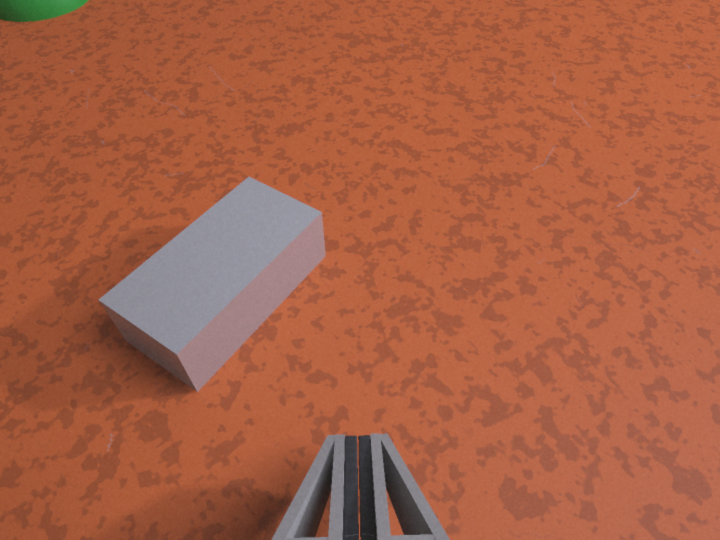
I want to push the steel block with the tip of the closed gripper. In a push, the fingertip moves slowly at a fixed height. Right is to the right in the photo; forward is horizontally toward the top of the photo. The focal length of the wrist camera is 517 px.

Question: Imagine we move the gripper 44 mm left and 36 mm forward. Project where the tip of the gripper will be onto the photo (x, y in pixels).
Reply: (168, 297)

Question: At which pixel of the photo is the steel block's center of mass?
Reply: (225, 275)

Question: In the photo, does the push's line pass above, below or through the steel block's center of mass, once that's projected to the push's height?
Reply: Below it

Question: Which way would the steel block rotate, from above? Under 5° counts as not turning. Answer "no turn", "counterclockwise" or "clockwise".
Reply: clockwise
